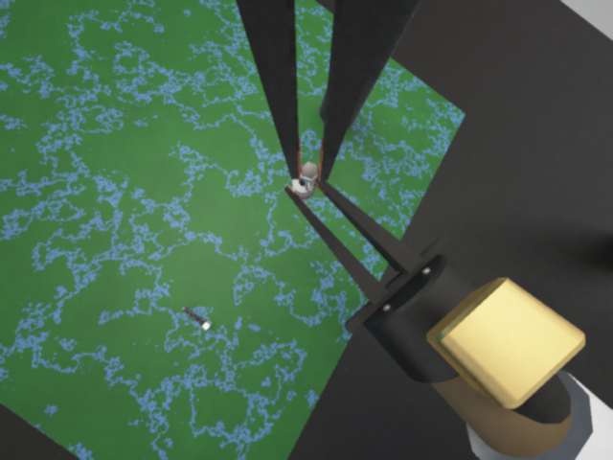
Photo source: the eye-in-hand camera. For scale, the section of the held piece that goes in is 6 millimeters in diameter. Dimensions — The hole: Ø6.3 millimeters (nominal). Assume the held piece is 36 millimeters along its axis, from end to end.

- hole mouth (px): (303, 181)
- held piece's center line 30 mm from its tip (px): (309, 174)
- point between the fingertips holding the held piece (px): (309, 175)
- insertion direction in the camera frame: [0.01, 0.01, 1.00]
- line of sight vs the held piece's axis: 14°
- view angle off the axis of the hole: 12°
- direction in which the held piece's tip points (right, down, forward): [0.00, 0.06, 1.00]
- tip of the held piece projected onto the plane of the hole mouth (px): (309, 188)
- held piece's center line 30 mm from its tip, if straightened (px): (309, 177)

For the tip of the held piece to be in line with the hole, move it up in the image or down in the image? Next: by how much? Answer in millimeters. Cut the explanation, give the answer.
up, 4.3 mm

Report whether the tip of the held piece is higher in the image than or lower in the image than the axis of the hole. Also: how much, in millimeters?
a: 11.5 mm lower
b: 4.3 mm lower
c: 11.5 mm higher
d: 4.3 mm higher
b

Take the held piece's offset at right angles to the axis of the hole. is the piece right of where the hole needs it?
yes

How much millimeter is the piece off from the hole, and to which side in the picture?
4.1 mm to the right

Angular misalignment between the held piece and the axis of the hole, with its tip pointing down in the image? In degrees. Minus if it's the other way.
+3
